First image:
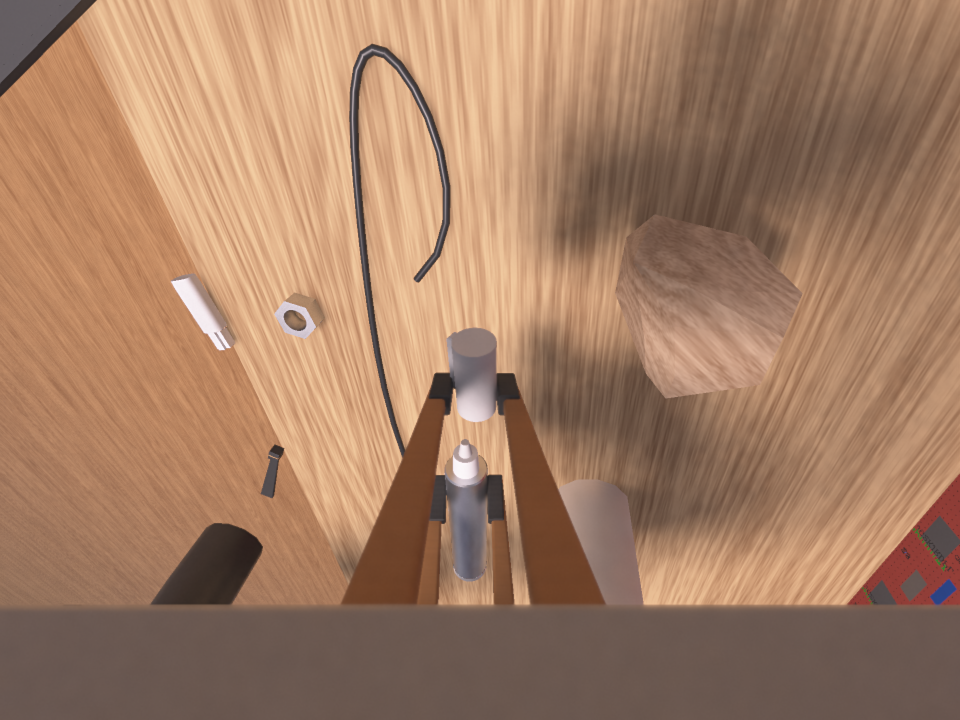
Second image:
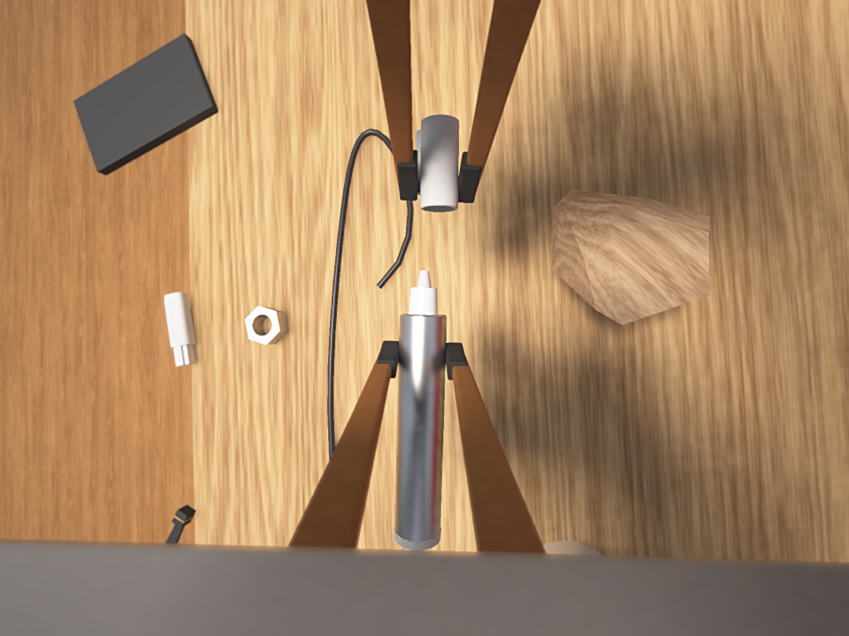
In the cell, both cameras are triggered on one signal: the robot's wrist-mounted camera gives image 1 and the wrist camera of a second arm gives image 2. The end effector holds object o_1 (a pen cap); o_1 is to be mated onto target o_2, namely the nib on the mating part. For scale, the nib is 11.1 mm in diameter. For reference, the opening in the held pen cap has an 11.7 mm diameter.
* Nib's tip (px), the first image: (465, 442)
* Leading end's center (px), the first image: (476, 407)
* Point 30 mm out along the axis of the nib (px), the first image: (462, 386)
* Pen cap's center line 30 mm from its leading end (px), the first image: (474, 342)
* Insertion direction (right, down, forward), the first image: [0.01, 0.76, 0.65]
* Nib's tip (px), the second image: (424, 271)
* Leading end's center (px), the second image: (439, 209)
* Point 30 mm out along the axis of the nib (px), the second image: (426, 190)
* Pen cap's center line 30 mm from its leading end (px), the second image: (440, 123)
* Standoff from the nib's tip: 22.6 mm
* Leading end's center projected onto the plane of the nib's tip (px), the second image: (437, 270)
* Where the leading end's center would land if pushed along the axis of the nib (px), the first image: (477, 448)
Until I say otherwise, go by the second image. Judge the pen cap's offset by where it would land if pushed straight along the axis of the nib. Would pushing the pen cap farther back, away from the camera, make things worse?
No
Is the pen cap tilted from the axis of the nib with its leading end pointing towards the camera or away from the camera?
Away
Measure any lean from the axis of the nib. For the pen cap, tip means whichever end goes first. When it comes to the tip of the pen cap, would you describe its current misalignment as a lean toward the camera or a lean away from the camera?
Away
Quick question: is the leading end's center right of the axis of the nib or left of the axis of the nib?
Right
